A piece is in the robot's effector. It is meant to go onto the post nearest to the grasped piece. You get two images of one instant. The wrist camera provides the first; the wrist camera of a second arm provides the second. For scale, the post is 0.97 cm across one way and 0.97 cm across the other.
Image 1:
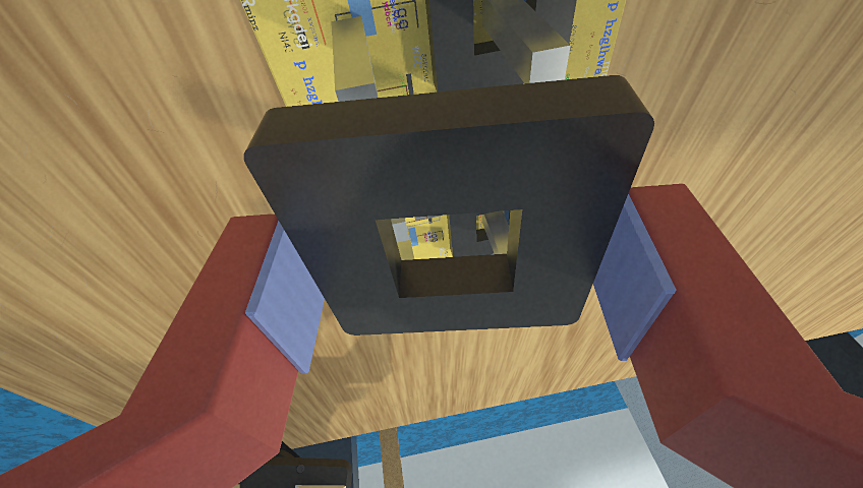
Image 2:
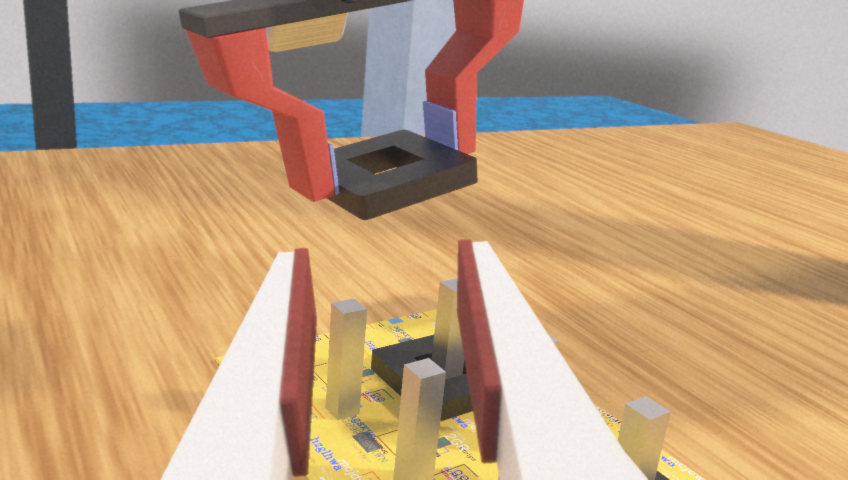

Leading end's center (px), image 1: (450, 220)
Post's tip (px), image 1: (359, 105)
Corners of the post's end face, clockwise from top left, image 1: (334, 90), (374, 82), (382, 118), (345, 125)
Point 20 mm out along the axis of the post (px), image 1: (365, 151)
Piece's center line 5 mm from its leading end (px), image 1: (451, 242)
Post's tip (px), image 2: (349, 305)
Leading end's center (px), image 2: (387, 182)
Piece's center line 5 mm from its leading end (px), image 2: (385, 169)
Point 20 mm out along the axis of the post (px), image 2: (352, 255)
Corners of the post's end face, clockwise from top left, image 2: (331, 302), (354, 298), (367, 308), (344, 313)
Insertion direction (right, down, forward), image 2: [-0.09, 0.93, 0.35]
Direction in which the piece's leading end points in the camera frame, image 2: [0.07, 0.90, 0.44]
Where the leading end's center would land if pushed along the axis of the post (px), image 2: (378, 298)
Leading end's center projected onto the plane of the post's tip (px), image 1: (409, 91)
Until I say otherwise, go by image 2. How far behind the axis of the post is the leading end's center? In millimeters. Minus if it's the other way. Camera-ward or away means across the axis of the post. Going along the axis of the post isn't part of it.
7.7
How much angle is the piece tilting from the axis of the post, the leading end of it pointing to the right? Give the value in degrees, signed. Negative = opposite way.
10
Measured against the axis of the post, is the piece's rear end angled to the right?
No
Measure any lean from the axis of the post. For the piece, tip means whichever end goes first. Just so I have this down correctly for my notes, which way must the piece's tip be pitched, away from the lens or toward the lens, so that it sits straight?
Toward
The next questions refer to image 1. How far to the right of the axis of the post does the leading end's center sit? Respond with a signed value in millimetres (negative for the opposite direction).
13.0
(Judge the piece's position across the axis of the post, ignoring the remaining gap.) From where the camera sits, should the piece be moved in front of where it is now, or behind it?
behind
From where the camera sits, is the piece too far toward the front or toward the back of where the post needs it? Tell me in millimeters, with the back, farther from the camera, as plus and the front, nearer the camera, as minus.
-0.8 mm
